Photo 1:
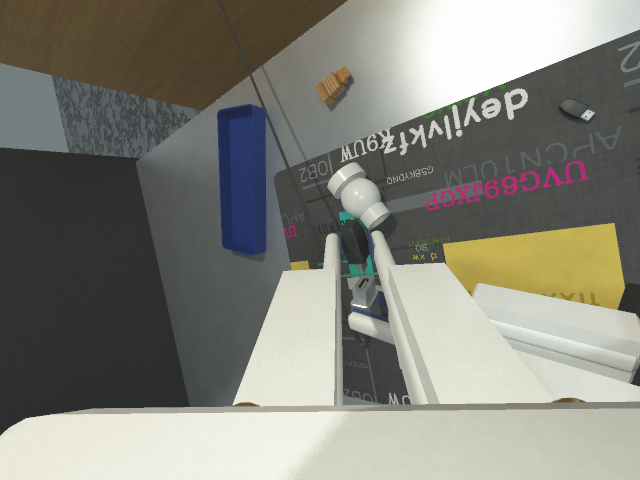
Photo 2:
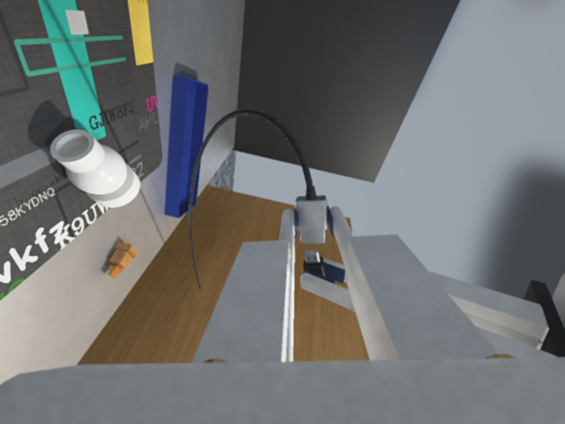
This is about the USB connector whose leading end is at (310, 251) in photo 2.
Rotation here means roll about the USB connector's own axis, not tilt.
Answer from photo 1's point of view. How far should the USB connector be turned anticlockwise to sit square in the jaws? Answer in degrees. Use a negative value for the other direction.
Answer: 24
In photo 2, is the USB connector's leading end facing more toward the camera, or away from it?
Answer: toward
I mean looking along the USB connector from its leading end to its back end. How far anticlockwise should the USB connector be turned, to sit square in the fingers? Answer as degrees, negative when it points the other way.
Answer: -24
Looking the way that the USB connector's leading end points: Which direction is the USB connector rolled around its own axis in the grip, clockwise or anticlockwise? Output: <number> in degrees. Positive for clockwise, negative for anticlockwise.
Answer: 24
